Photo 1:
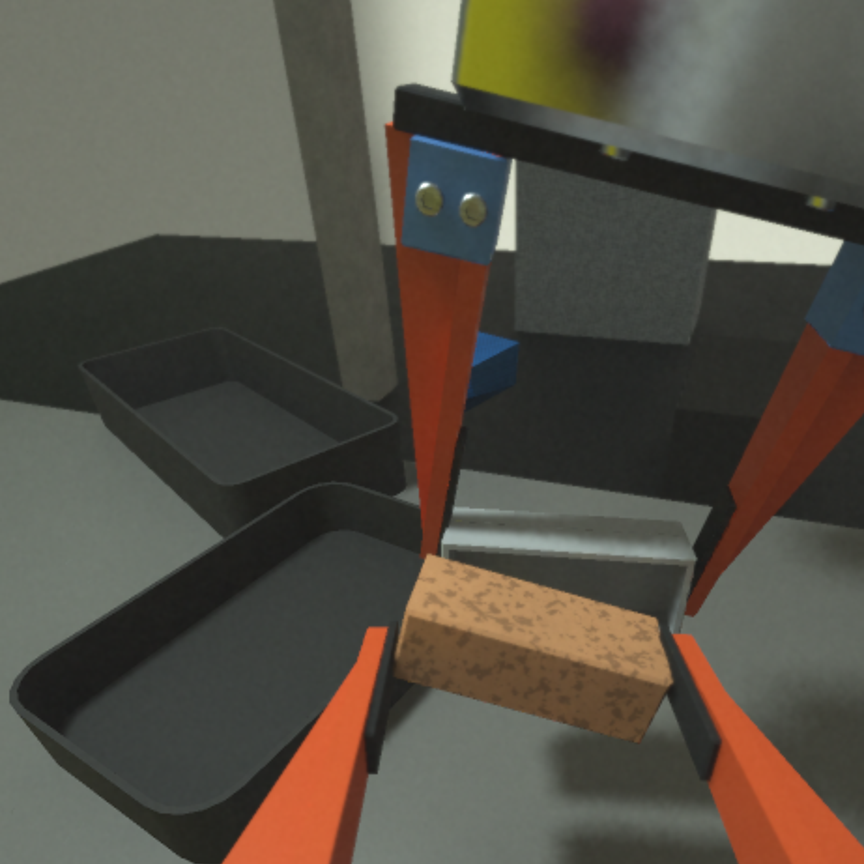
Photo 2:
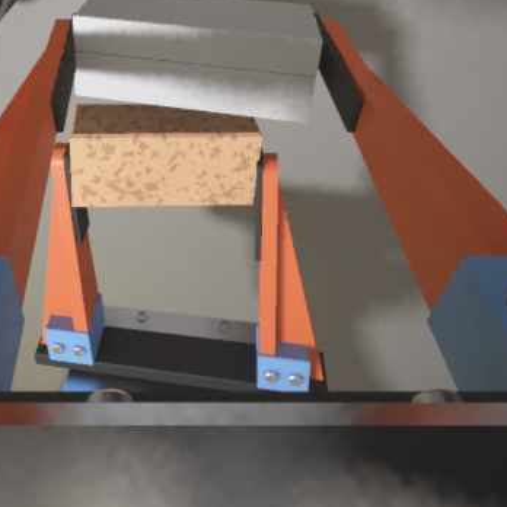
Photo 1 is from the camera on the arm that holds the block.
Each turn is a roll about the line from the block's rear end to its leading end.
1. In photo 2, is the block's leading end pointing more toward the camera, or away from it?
toward
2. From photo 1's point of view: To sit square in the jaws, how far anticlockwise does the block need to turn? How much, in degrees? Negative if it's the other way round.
+13
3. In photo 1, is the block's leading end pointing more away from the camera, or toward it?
away
